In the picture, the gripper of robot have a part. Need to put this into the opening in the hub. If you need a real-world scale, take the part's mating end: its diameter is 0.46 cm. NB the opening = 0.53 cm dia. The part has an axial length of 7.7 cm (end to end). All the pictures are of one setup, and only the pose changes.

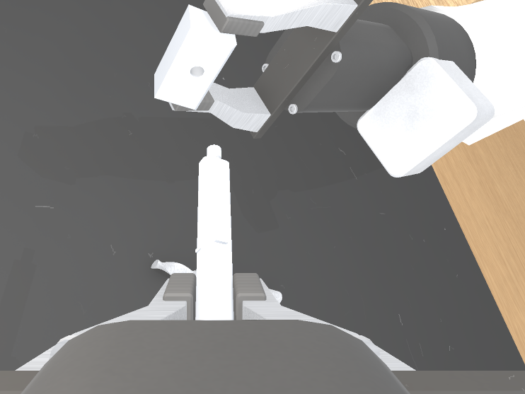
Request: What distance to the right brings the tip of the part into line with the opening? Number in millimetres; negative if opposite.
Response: -2.9

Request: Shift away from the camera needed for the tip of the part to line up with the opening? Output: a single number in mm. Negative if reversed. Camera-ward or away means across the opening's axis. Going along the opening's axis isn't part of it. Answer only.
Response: +0.9

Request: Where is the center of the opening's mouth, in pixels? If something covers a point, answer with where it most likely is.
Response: (197, 72)

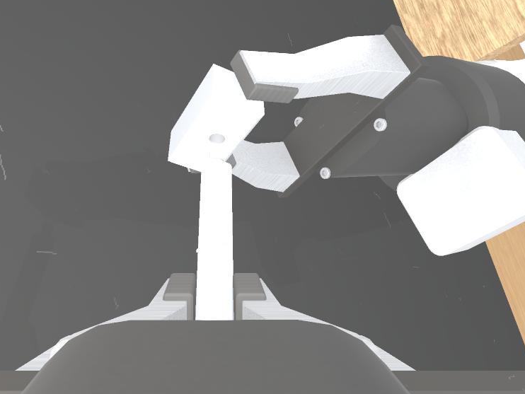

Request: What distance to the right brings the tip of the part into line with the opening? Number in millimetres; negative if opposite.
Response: 0.0

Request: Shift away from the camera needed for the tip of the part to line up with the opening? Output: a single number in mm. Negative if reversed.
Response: +0.2

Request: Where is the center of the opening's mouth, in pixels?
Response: (216, 139)

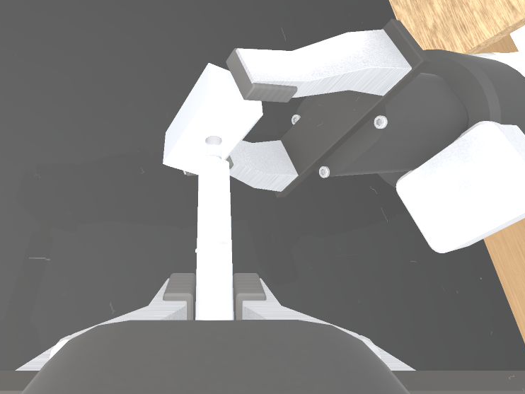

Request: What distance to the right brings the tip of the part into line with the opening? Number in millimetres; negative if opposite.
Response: -0.1

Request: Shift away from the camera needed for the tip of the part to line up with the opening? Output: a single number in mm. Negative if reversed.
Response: -1.8

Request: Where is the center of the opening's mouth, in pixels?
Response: (213, 141)

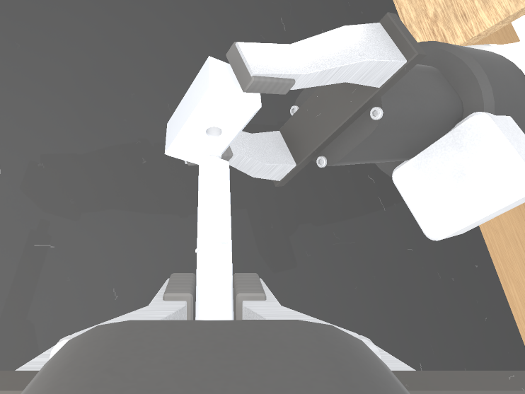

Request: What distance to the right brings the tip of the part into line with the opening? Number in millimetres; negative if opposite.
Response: 0.0

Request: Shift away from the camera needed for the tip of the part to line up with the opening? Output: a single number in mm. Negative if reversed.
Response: 0.0

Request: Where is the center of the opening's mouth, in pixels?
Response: (213, 132)
